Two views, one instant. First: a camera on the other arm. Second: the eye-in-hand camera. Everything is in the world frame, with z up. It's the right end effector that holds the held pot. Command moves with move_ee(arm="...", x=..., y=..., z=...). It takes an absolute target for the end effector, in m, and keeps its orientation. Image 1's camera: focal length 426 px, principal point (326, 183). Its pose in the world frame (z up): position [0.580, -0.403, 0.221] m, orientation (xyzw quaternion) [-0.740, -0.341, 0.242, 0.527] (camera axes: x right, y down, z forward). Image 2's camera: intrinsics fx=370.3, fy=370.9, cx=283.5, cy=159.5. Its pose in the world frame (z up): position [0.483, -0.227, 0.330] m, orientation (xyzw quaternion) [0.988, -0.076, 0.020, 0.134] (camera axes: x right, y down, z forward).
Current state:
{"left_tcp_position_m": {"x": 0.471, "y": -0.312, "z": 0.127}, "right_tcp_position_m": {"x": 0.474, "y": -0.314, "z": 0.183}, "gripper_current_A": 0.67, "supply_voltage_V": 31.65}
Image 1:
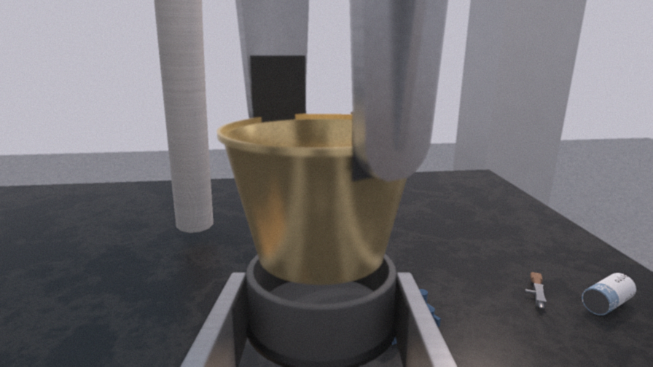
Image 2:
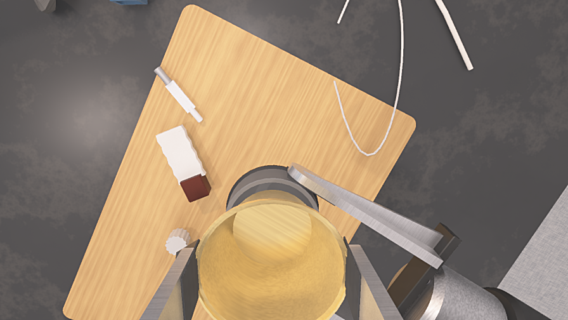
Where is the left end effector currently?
{"x": 0.471, "y": -0.312, "z": 0.127}
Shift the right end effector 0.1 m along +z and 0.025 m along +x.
move_ee(arm="right", x=0.499, y=-0.314, z=0.283)
